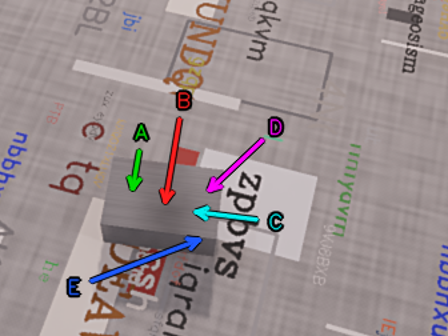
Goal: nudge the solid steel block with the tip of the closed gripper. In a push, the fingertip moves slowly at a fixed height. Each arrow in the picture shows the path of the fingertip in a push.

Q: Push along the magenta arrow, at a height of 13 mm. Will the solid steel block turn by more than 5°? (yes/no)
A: yes
